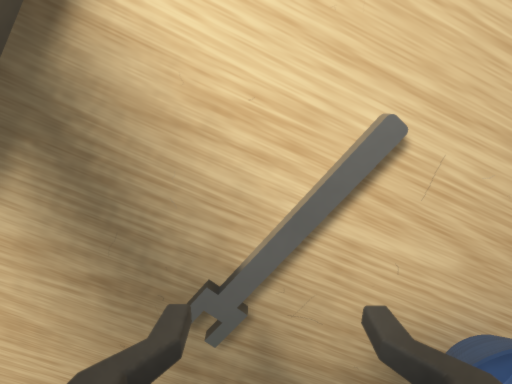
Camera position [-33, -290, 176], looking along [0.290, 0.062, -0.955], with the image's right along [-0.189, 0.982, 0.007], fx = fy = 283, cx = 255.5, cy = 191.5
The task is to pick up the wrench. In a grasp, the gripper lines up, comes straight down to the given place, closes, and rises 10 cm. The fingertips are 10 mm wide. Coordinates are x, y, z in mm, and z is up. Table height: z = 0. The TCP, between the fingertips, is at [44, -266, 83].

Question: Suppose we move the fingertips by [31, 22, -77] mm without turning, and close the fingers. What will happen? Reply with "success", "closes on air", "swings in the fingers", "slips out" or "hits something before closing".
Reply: hits something before closing
